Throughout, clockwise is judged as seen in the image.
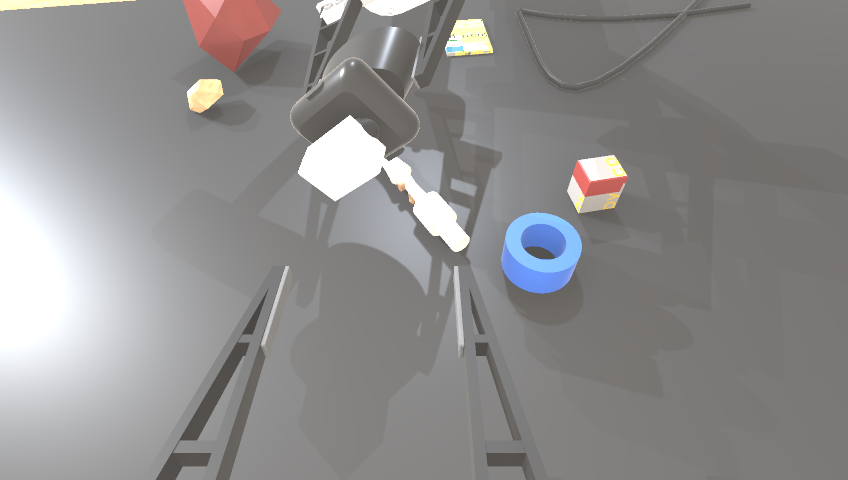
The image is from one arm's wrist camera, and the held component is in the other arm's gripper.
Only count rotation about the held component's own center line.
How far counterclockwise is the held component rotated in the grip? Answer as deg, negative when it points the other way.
15
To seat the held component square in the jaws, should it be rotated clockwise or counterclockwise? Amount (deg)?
Clockwise, 15°
